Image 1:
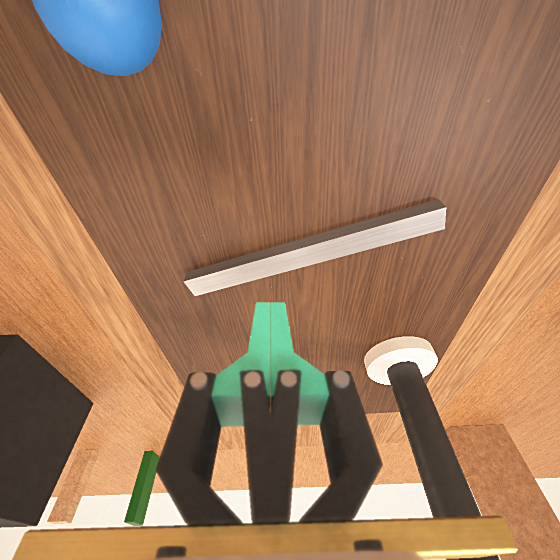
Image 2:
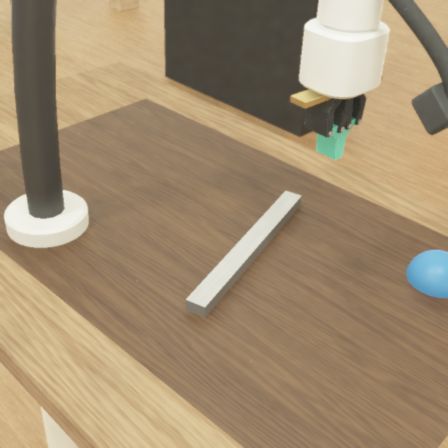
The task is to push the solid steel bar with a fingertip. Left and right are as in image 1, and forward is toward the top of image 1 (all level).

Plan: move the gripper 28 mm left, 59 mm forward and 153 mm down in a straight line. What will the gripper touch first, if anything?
The table
